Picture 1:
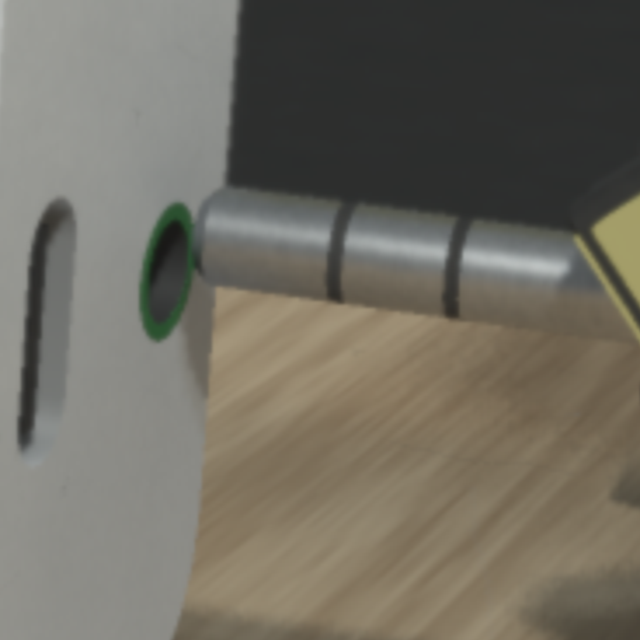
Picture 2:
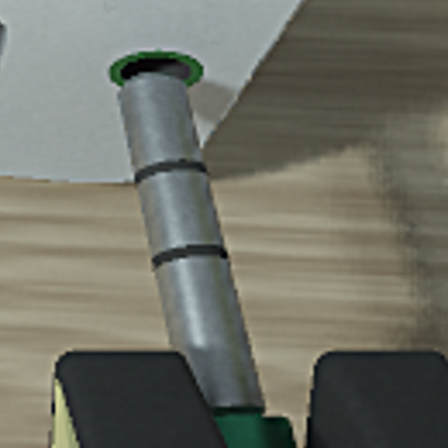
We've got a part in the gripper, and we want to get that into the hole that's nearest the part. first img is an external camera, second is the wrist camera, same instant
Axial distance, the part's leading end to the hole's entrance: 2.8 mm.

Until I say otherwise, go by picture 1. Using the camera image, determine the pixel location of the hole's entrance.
(167, 271)
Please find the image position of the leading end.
(201, 234)
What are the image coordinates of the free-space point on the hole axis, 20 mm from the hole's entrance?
(459, 322)
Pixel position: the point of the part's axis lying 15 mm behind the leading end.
(430, 265)
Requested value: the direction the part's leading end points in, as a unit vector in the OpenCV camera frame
[-0.97, -0.12, 0.23]
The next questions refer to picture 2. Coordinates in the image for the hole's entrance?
(155, 72)
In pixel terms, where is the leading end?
(149, 82)
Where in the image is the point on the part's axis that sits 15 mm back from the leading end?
(185, 239)
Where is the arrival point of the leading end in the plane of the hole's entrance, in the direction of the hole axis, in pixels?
(146, 55)
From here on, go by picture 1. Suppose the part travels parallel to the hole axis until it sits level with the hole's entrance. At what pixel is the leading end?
(161, 227)
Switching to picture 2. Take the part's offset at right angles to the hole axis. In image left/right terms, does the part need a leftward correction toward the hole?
No
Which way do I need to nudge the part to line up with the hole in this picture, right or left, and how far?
Right, 0.7 mm
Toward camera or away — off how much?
3.5 mm toward the camera.
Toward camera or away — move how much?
3.5 mm away from the camera.
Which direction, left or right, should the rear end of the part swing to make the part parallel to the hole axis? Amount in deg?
7.4 degrees left
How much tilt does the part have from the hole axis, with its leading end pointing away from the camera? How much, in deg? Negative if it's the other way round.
-2.1
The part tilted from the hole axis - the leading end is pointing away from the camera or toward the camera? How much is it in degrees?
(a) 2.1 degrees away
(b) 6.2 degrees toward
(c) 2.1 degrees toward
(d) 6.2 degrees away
c
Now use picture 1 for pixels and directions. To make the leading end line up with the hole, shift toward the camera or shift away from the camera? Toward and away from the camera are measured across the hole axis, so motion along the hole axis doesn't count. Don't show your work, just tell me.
Away
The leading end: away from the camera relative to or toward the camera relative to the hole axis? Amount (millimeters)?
2.4 mm toward
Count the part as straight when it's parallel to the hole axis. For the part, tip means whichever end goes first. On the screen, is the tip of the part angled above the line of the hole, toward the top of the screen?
No
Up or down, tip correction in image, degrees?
Up 1.9°
